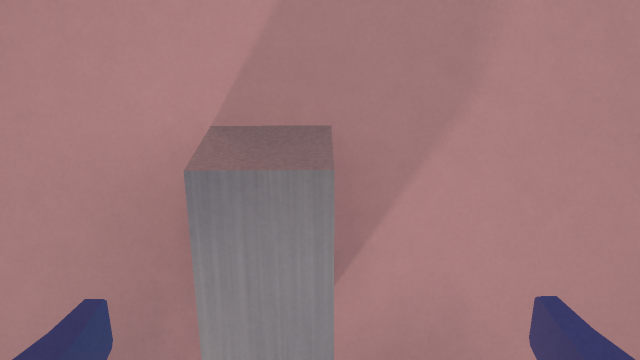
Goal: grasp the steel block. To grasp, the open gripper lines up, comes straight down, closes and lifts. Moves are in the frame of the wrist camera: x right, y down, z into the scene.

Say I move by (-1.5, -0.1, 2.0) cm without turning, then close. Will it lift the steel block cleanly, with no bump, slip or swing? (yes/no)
no
